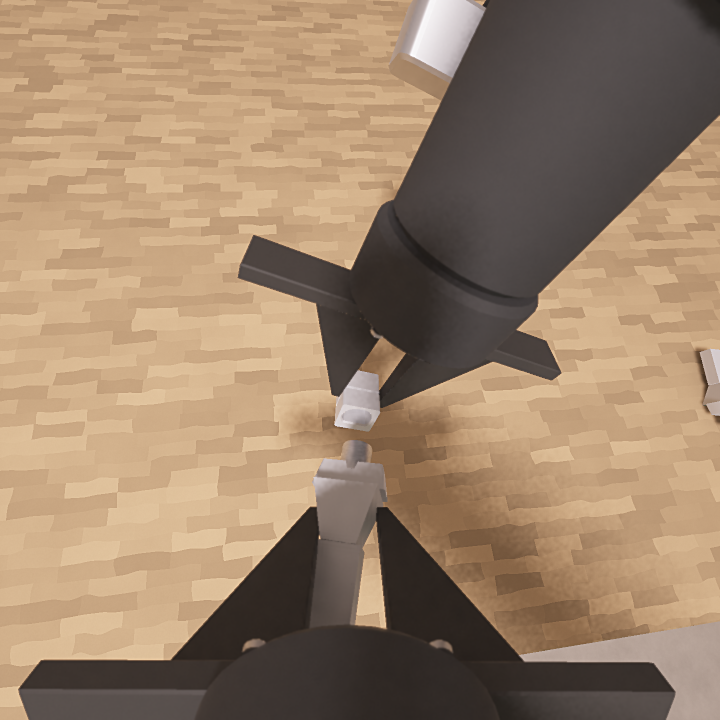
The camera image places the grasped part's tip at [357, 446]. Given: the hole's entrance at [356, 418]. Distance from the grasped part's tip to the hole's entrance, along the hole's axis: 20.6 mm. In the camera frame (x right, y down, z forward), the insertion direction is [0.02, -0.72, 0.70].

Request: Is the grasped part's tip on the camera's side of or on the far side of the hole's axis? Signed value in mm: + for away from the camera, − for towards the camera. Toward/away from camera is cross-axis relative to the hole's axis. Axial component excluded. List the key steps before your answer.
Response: Tip at [357, 446], hole at [356, 418]
Gap along the axis ≈ 20.6 mm
Pushed straight in, it lands at [358, 406]
Its miss has a component of 12.1 px towards the camera
Scale that way ≈ 1.28 px/mm
Offset = 12.1 / 1.28 = 9.5 mm
Final answer: -9.5
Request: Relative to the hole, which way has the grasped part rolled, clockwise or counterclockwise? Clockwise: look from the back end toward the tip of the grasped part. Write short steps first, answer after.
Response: Across its tip, its midline runs from [344, 445] to [371, 448]
Matched to the hole, that would run from [344, 443] to [371, 450]
So it's rolled about 24° counterclockwise
Final answer: counterclockwise
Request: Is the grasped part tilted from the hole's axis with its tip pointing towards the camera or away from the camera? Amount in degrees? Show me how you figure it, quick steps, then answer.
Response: If it were straight, the grasped part would be seen about 59° from end-on
It's seen about 64° from end-on
Its back end leans 64 - 59 = 5° away from the camera, so its tip points towards the camera
Final answer: towards, 5°
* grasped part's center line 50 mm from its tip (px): [333, 589]
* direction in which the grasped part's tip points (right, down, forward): [0.17, -0.76, 0.63]
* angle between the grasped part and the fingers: 35°
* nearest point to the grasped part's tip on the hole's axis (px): [356, 458]
